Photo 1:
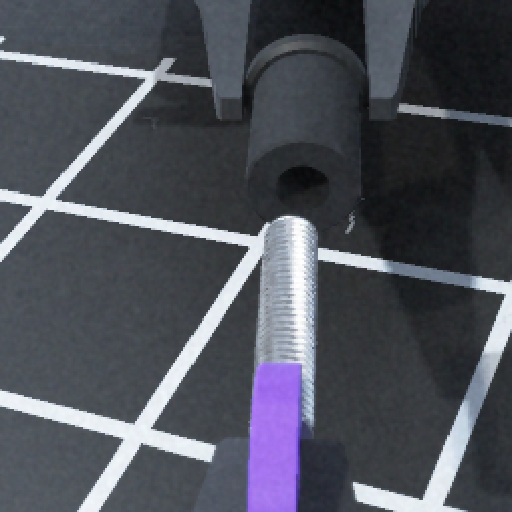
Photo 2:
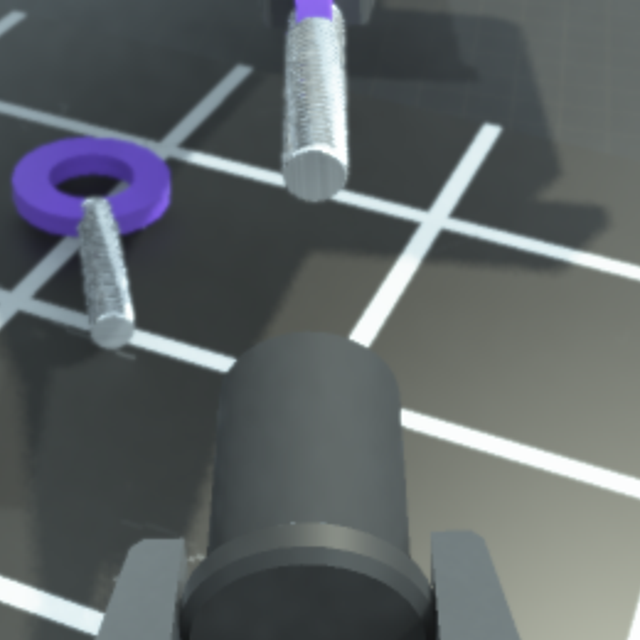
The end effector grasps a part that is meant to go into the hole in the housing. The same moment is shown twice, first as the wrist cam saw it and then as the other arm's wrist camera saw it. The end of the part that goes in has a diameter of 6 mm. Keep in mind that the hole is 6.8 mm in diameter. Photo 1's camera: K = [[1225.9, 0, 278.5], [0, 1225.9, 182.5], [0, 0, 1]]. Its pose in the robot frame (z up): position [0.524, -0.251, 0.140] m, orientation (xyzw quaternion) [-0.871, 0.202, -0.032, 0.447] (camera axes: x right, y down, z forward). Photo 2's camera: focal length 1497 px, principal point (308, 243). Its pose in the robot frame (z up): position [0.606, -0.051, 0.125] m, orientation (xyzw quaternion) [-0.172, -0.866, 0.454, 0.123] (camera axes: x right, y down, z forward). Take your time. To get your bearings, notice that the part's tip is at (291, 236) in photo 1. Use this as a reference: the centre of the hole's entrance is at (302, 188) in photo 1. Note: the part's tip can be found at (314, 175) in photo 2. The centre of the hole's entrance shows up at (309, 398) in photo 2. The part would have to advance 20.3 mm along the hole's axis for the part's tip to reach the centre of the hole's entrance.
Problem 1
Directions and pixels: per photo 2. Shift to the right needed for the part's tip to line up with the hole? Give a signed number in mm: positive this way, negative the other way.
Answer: -0.3

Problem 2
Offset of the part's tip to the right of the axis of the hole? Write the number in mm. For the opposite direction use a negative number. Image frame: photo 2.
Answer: 0.3

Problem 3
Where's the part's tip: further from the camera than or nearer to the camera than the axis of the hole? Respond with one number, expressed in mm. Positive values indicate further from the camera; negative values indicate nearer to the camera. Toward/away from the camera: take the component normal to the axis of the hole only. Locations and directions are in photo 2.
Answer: -8.2

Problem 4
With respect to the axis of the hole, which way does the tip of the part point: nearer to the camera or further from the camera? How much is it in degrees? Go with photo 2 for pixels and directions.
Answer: 0°
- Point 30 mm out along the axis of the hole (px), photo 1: (296, 354)
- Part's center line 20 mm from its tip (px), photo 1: (285, 365)
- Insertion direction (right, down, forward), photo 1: [0.04, -0.58, 0.82]
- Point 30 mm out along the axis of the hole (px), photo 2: (311, 191)
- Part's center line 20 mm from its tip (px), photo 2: (315, 65)
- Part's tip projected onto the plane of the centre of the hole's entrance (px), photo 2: (314, 319)
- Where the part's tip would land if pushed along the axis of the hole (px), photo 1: (296, 133)
